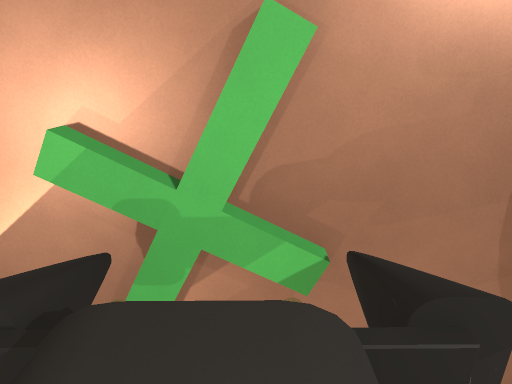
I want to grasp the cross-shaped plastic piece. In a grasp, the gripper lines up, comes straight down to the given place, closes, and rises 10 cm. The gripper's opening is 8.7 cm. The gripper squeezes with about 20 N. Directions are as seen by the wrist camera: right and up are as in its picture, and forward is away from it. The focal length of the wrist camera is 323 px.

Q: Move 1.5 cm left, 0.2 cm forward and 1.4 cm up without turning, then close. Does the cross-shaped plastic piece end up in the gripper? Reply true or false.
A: true
